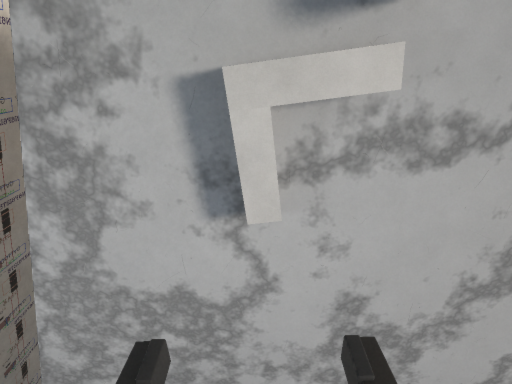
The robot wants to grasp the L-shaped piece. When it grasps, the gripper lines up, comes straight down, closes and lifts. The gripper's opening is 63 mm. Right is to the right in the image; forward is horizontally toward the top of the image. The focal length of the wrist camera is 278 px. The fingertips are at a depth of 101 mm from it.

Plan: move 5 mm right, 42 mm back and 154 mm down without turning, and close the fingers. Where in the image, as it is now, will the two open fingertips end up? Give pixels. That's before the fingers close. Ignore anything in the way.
(227, 224) and (295, 222)

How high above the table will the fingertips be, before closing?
8 mm

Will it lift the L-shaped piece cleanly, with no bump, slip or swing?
No.
